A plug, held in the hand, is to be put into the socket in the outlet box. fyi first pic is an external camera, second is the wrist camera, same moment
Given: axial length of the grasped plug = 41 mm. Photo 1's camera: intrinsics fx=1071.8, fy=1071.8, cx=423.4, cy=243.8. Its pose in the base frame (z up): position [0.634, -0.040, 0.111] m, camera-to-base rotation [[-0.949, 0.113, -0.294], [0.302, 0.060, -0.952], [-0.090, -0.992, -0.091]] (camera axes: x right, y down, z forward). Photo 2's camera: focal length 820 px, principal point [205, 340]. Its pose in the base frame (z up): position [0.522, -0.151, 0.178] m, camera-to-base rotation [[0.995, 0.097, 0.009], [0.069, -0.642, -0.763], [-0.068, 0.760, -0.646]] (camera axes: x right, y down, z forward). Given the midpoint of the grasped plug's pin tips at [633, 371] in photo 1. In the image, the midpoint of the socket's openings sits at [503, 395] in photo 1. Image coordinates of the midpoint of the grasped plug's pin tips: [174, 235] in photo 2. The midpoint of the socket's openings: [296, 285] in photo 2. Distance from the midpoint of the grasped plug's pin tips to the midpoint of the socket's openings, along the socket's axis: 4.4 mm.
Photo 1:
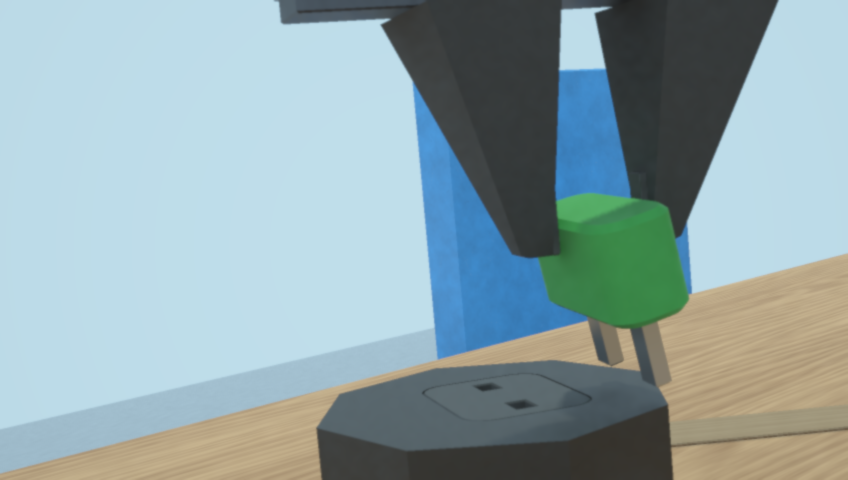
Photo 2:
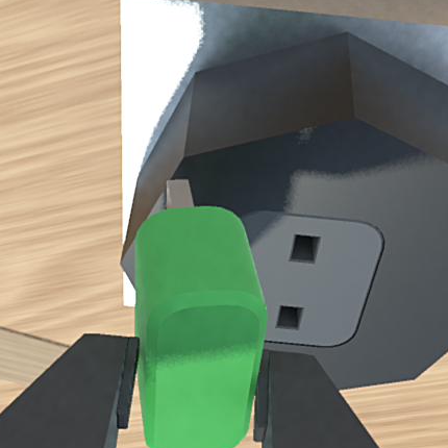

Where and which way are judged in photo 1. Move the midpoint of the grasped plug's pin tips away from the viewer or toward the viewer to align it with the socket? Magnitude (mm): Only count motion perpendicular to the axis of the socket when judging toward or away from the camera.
away, 3 mm

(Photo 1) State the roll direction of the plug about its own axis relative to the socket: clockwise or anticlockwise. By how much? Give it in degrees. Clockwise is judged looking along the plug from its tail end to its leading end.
0°

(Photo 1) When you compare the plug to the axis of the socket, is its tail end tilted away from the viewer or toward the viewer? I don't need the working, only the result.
toward

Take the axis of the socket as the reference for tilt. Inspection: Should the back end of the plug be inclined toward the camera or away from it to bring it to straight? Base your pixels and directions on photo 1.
The back end should be inclined 8° away from the camera.

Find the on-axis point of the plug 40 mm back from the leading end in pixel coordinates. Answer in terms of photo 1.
[593, 211]

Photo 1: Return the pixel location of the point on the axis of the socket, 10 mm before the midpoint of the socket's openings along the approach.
[500, 354]

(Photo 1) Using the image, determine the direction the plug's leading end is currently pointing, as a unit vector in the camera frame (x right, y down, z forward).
[0.27, 0.94, 0.20]

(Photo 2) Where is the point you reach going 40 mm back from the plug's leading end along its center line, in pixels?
[202, 385]

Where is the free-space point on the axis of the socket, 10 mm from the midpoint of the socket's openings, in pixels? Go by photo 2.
[296, 318]

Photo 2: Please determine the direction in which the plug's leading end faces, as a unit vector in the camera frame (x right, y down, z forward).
[-0.15, -0.73, 0.67]

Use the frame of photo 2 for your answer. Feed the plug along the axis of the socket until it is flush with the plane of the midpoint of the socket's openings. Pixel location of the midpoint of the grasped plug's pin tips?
[176, 221]

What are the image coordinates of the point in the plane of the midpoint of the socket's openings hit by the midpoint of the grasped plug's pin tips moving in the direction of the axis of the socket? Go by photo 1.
[634, 389]
